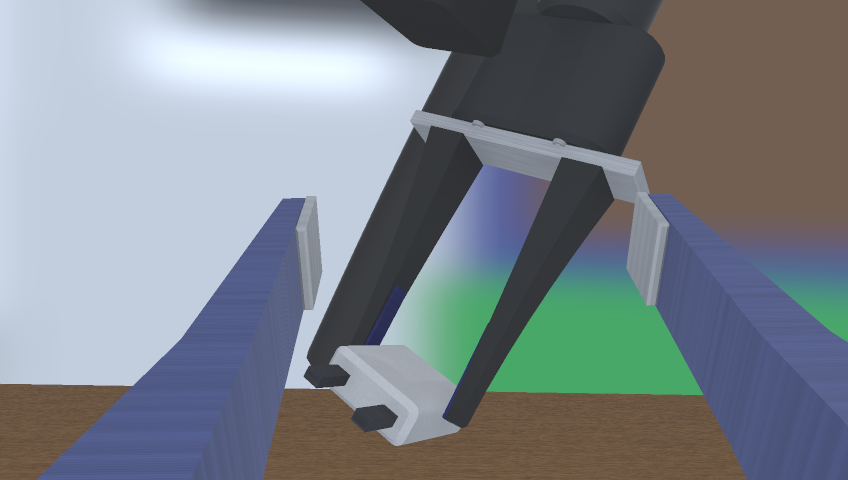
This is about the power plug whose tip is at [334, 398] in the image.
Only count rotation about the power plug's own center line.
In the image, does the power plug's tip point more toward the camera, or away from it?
Toward
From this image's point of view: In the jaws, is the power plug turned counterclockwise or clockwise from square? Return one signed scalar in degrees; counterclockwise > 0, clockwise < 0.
-13
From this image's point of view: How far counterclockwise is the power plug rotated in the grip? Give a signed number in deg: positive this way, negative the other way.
-13
